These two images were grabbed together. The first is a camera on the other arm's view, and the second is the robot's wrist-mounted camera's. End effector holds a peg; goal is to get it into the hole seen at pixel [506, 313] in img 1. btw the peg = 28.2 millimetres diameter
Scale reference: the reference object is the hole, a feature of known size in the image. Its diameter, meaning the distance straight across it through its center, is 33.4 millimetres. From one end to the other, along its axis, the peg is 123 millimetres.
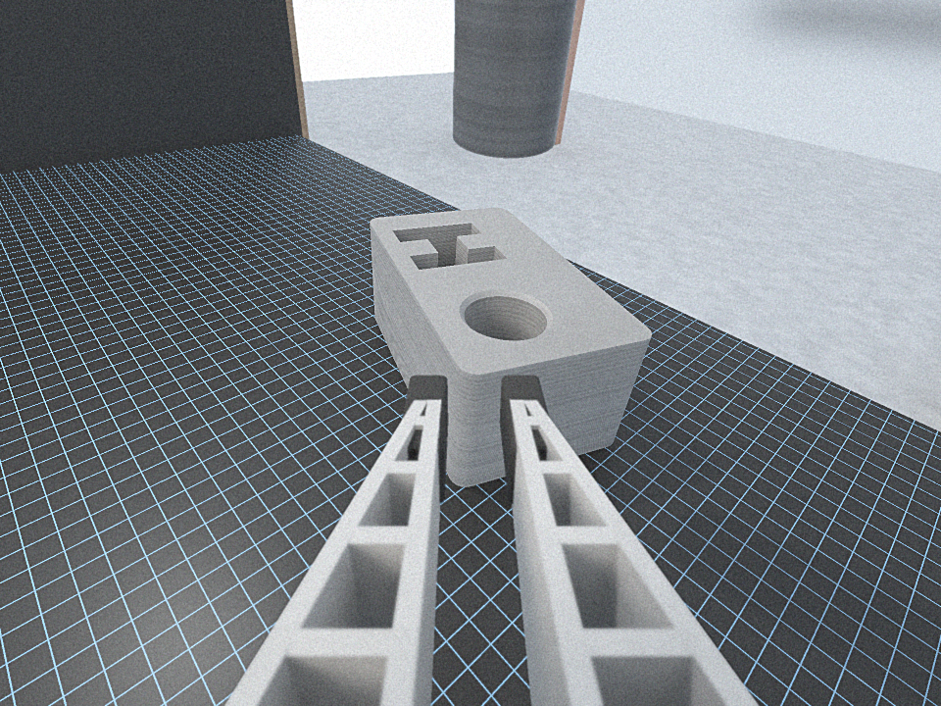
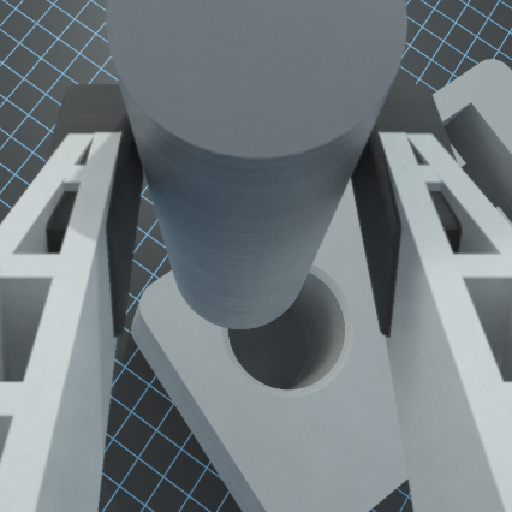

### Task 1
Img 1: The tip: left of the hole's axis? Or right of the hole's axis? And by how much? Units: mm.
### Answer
Left, 7.7 mm

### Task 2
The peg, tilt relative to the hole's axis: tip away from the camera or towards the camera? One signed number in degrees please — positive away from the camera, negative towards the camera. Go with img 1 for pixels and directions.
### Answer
+7

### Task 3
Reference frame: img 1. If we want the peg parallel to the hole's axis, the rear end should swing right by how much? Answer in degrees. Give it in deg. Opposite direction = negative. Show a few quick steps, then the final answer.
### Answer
Tip at (503, 137)
30 mm back along its center line: (514, 4)
If it were straight, that would be at (518, 2)
The difference has a component of 3.1 px left
At about 4.26 px/mm, that's 3.1 / 4.26 = 0.7 mm
Its rear end leans asin(0.7 / 30) = 1° that way, so its tip points right
=> +1

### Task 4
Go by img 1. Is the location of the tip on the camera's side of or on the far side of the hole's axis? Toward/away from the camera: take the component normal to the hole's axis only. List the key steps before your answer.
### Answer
Img 1: tip at (503, 137), hole at (506, 313)
Img 2: tip at (239, 260), hole at (288, 326)
Let g be the gap along the axis, d the offset away from img 1's camera, and s the offset to the right in img 1
s ≈ -7.7 mm
In img 1 it looks 47.7 mm out along the axis: 0.85 g + 0.52 d + 0.01 s = 47.7
In img 2 it looks -1.9 mm out along the axis: 0.22 g + 0.89 d - 0.4 s = -1.9
Solving: g = 70.3 mm, d = -23.0 mm
=> Camera's side
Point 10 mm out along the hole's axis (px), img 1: (509, 291)
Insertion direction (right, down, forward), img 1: [-0.06, 0.79, 0.61]
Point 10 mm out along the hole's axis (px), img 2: (295, 321)
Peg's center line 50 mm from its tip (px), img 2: (243, 202)
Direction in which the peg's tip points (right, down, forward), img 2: [0.00, 0.39, 0.92]
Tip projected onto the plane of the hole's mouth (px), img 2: (203, 305)
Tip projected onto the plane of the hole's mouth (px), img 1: (481, 344)

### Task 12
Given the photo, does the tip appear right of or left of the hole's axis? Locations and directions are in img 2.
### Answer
Left
